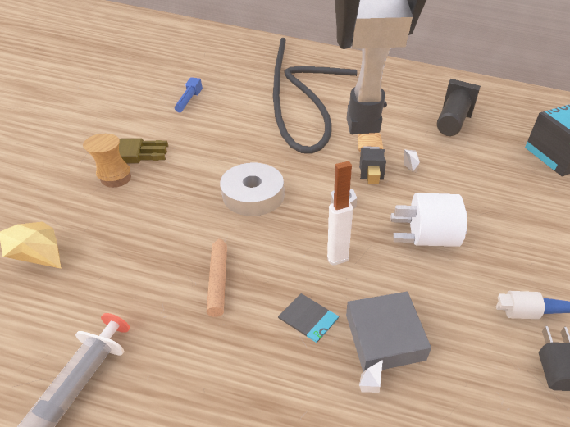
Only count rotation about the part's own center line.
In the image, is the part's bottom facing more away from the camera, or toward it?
Away

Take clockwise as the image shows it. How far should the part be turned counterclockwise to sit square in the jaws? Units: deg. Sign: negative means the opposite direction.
13

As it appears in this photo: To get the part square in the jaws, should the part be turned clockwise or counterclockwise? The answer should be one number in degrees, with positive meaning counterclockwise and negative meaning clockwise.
13
